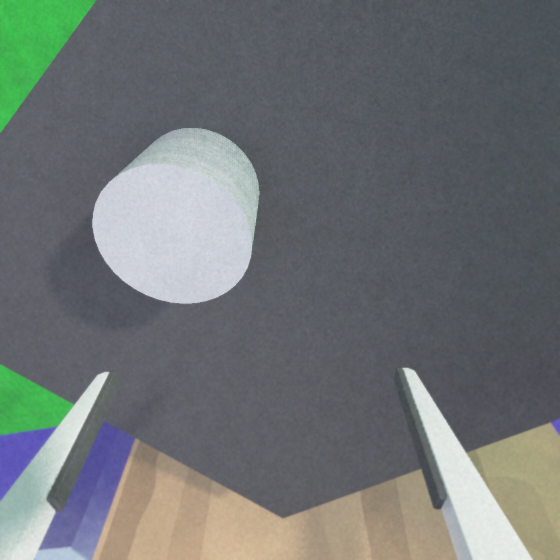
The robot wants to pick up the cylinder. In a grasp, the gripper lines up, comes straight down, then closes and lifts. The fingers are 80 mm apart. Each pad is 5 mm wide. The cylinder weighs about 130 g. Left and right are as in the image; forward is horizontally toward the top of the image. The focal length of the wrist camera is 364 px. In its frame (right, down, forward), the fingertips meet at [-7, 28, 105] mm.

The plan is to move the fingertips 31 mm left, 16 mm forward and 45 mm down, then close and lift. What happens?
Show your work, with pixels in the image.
Open fingertips: [68, 251] and [285, 246]
Their height above the table: 57 mm
Way in: clear.
Between the pads: nothing. They close 5 mm short of it.
Answer: The fingers miss it, and close on air.
